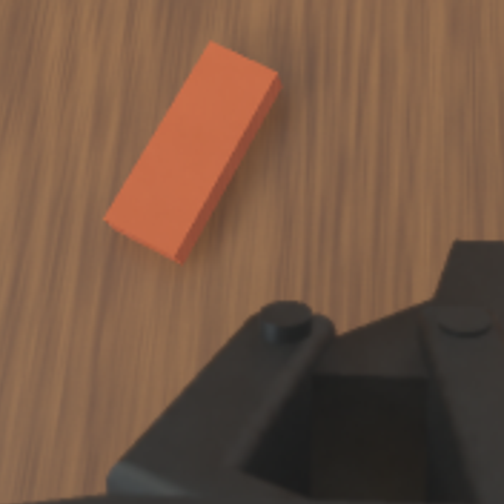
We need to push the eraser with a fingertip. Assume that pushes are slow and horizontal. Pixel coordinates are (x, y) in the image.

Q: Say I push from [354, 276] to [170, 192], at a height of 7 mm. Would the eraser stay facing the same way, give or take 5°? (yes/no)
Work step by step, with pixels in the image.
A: In the image, it goes mostly left.
The center of mass is at [197, 149].
The push's line passes below the center of mass.
Pushing left, below the center of mass, turns it clockwise.
Answer: no
